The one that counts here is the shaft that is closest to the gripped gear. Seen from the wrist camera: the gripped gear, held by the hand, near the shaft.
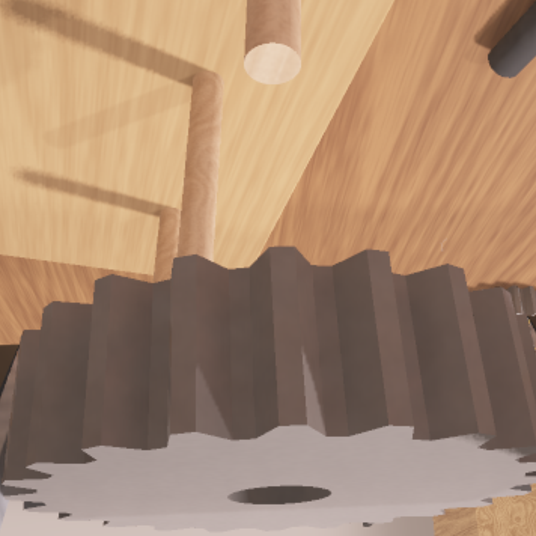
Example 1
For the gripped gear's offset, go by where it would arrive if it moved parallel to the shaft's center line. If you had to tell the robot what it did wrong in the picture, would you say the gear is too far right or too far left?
I'd say it's too far right.
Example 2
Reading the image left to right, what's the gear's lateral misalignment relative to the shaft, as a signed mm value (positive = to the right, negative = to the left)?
+0.6 mm
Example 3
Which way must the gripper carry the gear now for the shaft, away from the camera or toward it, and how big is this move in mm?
Away from the camera, 0.7 mm.
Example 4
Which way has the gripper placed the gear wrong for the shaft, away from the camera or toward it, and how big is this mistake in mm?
Toward the camera, 0.7 mm.
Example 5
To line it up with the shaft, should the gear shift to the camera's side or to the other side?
the other side
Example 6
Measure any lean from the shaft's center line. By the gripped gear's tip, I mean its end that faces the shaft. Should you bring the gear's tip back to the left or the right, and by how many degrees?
The right, 4°
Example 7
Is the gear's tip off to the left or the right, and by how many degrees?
The left, 4°
